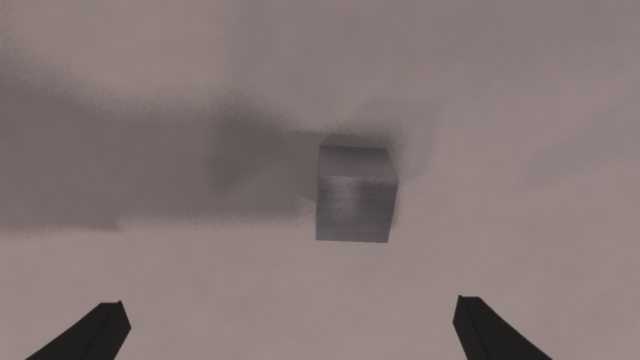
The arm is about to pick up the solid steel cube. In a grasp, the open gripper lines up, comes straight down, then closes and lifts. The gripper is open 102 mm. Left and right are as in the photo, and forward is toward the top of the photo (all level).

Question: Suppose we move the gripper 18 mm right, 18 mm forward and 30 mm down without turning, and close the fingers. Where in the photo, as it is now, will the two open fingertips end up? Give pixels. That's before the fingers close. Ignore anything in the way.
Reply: (203, 213) and (486, 208)

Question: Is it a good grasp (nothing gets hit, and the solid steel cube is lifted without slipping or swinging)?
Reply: Yes.

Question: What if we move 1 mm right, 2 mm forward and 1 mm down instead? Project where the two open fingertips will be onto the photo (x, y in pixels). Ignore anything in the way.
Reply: (131, 306) and (458, 301)

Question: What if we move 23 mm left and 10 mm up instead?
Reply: (29, 343) and (387, 337)
